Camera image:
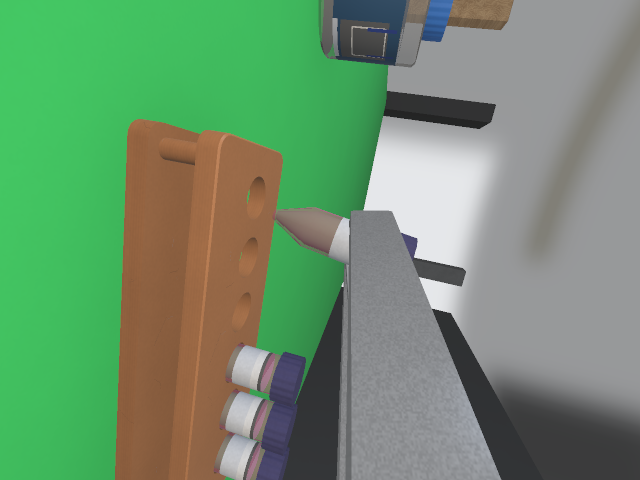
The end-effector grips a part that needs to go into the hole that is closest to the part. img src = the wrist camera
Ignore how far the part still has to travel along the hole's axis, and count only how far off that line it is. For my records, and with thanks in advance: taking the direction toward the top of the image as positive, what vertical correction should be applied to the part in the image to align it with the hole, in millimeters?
+3.3 mm

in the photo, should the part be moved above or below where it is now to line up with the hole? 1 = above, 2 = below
1

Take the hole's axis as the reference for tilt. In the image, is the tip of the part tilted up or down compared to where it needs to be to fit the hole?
up

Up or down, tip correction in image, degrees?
Down 8°
